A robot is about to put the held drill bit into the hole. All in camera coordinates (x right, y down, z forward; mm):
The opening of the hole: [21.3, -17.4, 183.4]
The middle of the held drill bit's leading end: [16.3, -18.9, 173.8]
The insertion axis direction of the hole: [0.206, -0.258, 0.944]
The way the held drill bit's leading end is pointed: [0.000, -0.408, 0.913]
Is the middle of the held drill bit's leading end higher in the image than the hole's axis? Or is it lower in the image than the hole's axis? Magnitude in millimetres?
3.9 mm higher
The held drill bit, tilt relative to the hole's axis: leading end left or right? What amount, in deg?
12° left
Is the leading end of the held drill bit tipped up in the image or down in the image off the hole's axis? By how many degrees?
9° up
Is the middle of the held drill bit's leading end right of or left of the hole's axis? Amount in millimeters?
3.1 mm left
